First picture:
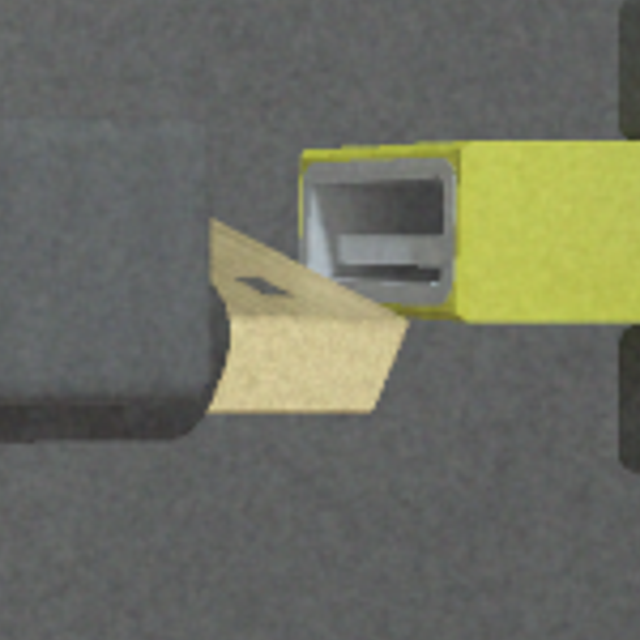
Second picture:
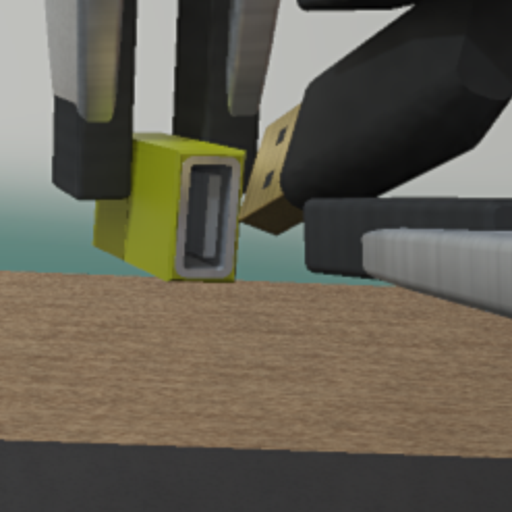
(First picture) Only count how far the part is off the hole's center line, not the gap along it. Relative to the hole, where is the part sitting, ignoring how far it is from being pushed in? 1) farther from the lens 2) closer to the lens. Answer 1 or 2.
2
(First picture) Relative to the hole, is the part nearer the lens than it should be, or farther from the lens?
Nearer
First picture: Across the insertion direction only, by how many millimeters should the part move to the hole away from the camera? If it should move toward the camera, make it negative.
+5 mm
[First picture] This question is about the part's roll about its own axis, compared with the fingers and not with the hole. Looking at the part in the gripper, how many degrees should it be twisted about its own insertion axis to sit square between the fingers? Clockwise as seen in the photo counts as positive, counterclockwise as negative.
-24.2°
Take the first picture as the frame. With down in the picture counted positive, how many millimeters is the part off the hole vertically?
4 mm
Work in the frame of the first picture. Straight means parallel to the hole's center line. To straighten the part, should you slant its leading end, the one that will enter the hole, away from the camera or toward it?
toward
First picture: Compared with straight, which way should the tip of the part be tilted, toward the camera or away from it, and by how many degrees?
Toward the camera, 24.2°
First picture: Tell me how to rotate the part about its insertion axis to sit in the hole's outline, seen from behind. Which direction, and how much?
Counterclockwise, 21.9 degrees
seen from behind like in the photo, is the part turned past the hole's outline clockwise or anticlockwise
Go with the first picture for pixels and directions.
clockwise
